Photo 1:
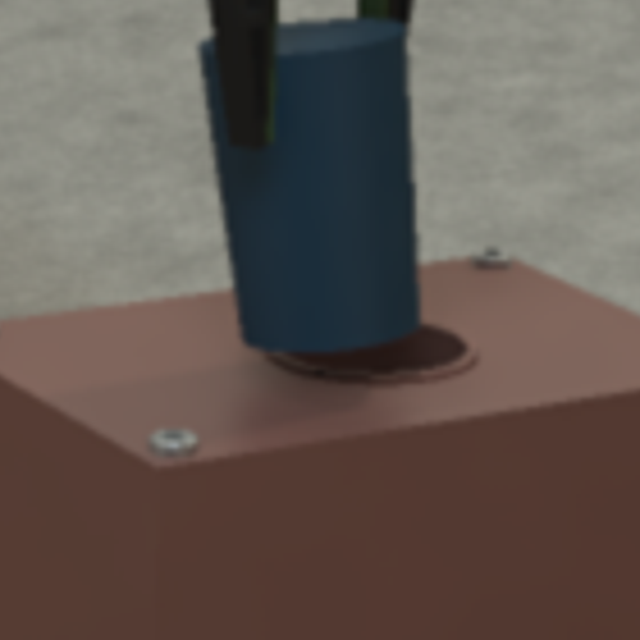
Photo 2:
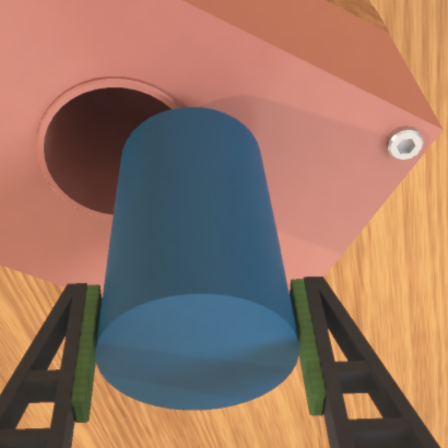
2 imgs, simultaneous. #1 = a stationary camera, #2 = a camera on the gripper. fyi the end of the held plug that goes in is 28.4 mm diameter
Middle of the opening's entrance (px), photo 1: (371, 344)
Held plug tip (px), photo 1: (331, 331)
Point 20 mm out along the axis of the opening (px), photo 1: (375, 216)
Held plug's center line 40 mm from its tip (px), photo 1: (304, 61)
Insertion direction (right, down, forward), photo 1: [-0.06, 0.95, 0.30]
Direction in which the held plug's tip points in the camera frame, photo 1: [0.07, 0.97, 0.24]
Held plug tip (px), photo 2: (191, 164)
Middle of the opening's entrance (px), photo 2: (118, 155)
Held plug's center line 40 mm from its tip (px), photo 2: (197, 337)
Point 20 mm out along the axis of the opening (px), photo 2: (111, 216)
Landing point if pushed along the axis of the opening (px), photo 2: (191, 148)
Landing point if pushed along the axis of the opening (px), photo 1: (330, 369)
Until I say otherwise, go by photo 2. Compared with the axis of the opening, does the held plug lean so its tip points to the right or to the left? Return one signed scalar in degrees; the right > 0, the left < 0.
-1
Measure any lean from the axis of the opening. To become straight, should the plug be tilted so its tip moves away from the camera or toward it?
It should be tilted so its tip moves away from the camera.
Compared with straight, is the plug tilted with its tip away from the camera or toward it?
It's tilted with its tip toward the camera.
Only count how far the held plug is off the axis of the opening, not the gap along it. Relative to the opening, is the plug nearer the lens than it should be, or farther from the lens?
Nearer
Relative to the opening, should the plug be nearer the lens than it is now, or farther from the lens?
Farther
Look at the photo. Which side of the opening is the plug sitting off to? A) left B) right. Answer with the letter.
B
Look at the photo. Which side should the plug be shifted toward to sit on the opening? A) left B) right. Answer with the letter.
A
